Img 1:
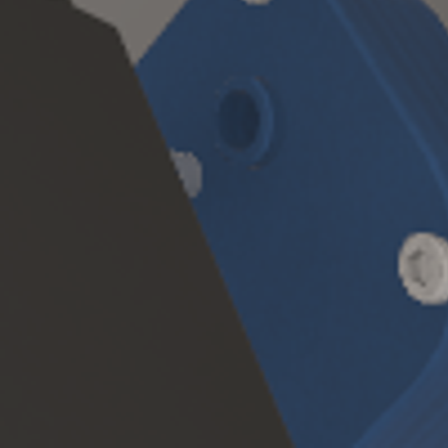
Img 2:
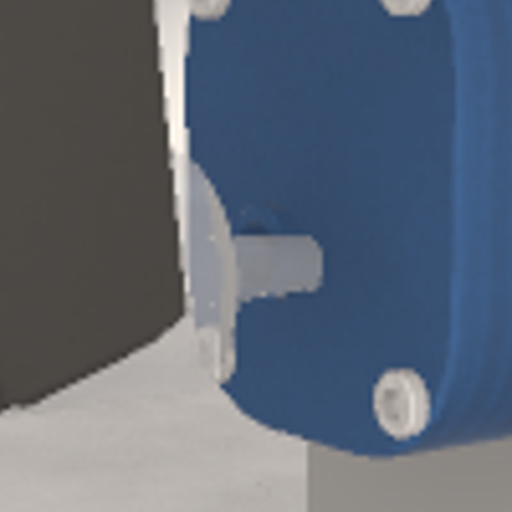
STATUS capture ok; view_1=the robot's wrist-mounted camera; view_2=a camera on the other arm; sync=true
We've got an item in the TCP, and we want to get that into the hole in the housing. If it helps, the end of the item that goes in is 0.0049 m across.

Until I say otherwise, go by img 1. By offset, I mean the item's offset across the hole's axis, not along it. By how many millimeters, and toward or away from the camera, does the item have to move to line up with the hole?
5.8 mm toward the camera.
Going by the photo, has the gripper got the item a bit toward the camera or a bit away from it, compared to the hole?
A bit away from the camera, 5.8 mm.
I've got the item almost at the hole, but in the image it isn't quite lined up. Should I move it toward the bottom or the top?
top
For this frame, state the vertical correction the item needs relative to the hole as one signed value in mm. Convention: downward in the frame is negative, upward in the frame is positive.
+5.6 mm
